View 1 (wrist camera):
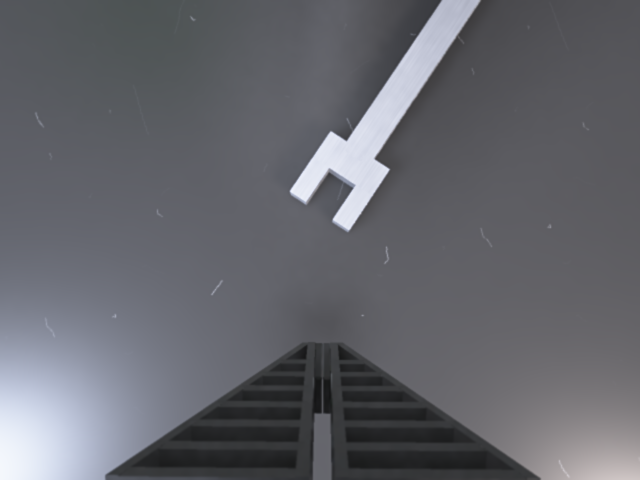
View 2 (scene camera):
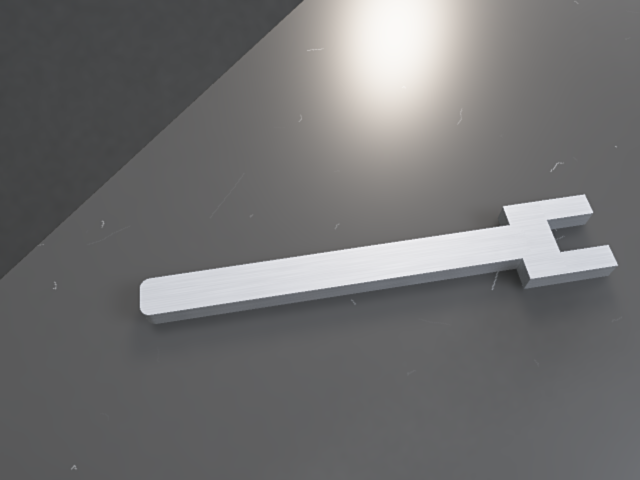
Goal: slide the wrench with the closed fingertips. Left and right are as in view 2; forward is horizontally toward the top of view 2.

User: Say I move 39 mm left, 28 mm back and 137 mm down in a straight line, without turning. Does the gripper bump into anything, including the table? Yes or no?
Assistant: No
